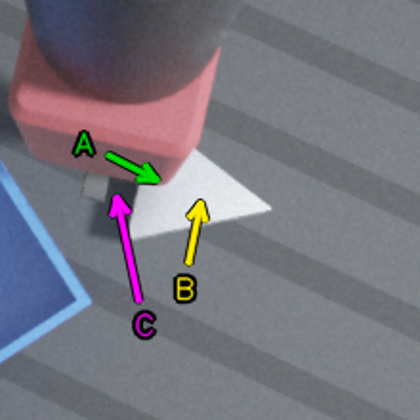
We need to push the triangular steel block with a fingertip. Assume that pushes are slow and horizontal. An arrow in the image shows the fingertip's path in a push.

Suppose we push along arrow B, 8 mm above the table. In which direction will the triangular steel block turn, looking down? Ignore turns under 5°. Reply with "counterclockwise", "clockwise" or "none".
counterclockwise
